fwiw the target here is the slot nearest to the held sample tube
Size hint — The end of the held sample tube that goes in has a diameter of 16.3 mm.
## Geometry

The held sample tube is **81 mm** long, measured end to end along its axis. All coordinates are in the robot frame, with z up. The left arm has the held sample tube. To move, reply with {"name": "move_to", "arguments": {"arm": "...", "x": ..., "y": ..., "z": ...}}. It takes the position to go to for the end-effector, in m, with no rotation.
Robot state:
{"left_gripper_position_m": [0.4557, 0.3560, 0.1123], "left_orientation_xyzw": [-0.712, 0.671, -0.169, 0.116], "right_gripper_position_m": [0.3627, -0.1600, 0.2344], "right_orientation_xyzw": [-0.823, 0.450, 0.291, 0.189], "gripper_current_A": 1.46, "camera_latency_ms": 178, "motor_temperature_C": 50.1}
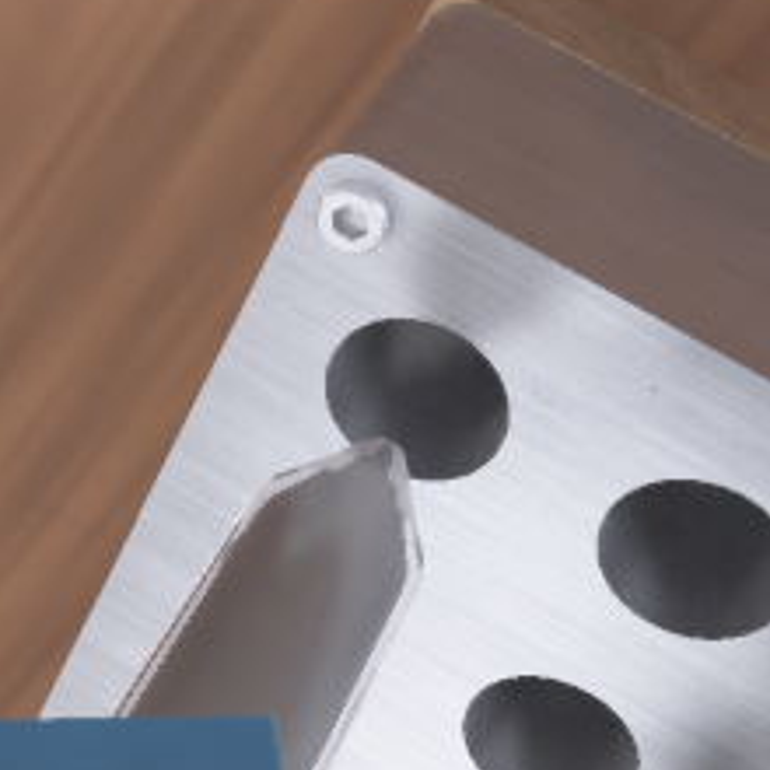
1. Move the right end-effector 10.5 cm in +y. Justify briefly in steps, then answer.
Now at [0.3627, -0.1600, 0.2344]
Move by [0.0000, 0.1050, 0.0000]
x: 0.3627 + 0.0000 = 0.3627
y: -0.1600 + 0.1050 = -0.0550
z: 0.2344 + 0.0000 = 0.2344
So: {"name": "move_to", "arguments": {"arm": "right", "x": 0.3627, "y": -0.0550, "z": 0.2344}}
